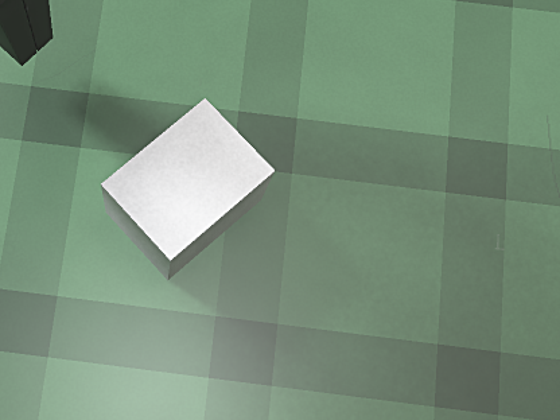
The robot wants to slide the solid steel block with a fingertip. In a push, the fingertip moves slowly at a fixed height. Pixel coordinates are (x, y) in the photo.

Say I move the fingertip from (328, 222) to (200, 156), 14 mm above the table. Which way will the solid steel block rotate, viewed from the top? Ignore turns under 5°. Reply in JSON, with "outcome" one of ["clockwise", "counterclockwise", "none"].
{"outcome": "counterclockwise"}

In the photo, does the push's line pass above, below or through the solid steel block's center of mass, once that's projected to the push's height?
Above it

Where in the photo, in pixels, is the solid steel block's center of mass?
(185, 192)
